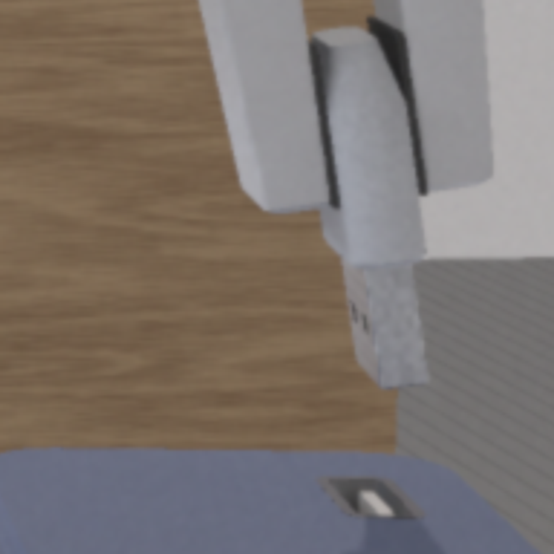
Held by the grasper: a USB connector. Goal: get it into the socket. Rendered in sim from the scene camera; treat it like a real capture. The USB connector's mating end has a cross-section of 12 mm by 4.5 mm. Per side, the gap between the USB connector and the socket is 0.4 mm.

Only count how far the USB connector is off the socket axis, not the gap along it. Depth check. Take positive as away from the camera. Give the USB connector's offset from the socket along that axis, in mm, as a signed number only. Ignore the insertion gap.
+2.7
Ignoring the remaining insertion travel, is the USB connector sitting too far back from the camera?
Yes.
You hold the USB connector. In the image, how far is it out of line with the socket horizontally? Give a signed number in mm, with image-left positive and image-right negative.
-1.7 mm
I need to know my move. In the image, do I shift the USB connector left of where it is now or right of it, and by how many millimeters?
Left of it, 1.7 mm
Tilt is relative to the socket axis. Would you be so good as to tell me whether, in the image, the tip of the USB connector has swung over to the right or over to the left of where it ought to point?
It has swung 9° over to the right.
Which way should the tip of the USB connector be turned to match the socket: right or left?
Left
